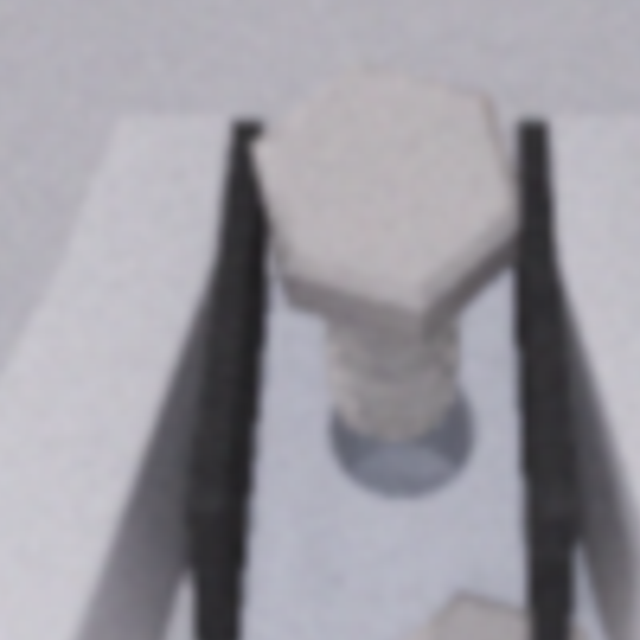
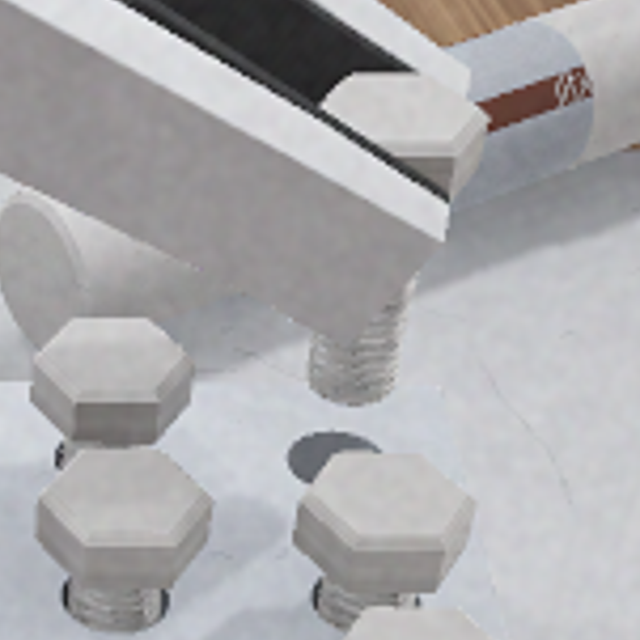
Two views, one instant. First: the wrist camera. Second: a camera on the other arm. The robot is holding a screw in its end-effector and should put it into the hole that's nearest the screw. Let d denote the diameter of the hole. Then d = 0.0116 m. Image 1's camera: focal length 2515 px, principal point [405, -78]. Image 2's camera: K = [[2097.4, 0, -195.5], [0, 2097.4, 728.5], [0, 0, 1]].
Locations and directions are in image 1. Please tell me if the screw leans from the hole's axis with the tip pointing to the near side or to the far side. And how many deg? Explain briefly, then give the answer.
If it were straight, the screw would be seen about 23° from end-on
It's seen about 22° from end-on
Its back end leans 23 - 22 = 1° to the near side, so its tip points to the far side
Answer: 1° to the far side
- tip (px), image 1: [393, 379]
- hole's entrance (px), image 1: [402, 427]
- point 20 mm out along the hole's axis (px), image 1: [401, 322]
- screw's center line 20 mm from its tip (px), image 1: [390, 264]
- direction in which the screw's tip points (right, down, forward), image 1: [0.00, 0.54, 0.84]
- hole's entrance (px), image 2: [337, 461]
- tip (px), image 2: [349, 381]
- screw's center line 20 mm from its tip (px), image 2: [378, 224]
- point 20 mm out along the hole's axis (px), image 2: [366, 314]
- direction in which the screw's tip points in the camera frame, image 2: [0.03, 0.71, 0.71]
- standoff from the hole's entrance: 10.6 mm
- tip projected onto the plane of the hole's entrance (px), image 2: [335, 457]
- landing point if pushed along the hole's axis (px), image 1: [394, 432]
